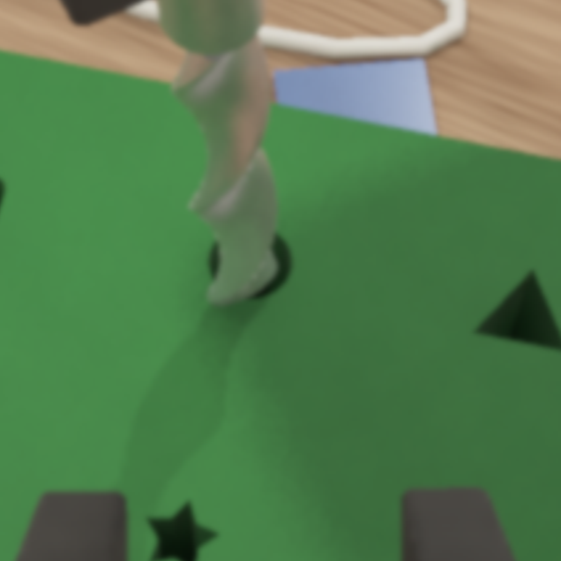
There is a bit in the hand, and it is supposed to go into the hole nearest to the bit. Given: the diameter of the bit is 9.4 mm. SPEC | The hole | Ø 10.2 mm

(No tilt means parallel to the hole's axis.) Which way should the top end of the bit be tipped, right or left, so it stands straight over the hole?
It should be tipped right.
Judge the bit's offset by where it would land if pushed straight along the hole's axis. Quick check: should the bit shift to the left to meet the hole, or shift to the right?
It should shift to the right.
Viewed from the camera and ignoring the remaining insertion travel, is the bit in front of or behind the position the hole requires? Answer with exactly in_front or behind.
in_front
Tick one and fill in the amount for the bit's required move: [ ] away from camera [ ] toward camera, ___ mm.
Away from camera, 4.1 mm
